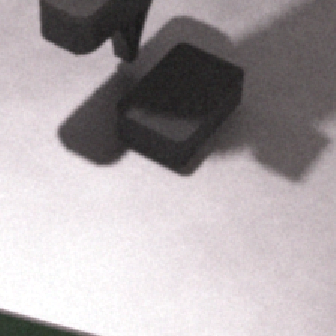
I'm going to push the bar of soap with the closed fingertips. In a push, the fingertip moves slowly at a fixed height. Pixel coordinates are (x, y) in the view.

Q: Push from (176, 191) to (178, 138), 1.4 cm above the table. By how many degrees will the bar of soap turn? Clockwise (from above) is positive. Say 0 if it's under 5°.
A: 0
